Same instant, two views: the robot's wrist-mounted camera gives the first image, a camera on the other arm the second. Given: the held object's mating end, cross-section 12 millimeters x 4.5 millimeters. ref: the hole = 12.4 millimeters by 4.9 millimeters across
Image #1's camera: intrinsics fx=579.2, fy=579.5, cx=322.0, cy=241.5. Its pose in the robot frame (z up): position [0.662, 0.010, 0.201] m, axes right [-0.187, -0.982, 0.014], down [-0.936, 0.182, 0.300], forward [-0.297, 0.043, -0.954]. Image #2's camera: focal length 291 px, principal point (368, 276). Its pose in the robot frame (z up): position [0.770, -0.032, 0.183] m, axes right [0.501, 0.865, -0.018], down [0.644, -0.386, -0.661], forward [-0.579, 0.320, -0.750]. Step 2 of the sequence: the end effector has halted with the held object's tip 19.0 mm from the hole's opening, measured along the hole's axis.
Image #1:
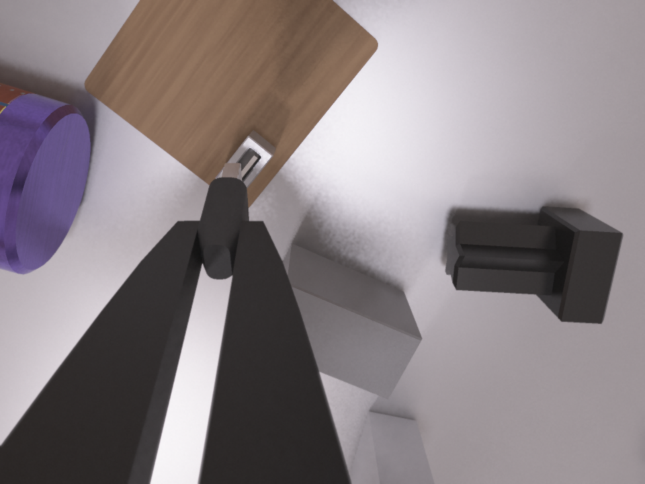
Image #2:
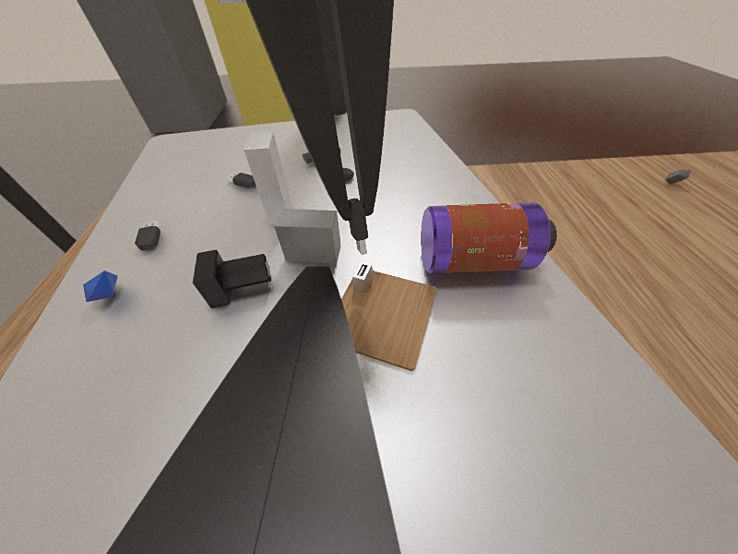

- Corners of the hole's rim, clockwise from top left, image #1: (249, 147), (262, 156), (238, 186), (226, 177)
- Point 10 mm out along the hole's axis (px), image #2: (362, 261)
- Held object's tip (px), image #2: (362, 251)
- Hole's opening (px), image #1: (244, 167)
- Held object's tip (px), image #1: (234, 181)
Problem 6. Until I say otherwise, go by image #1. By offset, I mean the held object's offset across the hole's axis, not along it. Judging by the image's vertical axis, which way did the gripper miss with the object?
Down
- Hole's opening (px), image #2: (362, 270)
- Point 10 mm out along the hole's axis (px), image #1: (240, 172)
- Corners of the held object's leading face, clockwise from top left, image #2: (357, 249), (362, 247), (367, 253), (361, 255)
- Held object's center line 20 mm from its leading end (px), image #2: (358, 225)
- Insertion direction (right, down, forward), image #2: [0.02, 0.66, 0.75]
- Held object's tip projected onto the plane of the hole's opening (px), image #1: (242, 169)
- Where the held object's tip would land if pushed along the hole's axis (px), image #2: (363, 269)
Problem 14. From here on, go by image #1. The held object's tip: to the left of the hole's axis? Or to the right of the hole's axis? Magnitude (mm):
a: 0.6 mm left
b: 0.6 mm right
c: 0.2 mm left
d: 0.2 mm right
a
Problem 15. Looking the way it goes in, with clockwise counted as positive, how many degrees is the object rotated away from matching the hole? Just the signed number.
-39
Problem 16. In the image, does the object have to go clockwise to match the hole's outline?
Yes.
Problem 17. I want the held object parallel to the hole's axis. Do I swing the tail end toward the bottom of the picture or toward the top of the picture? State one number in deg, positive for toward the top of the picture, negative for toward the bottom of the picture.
19
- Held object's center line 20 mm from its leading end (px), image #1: (226, 220)
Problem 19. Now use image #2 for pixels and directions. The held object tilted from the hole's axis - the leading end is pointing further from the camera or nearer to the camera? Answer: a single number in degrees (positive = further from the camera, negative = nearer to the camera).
-18
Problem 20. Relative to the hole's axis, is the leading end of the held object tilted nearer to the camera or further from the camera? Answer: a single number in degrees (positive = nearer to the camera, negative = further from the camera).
18
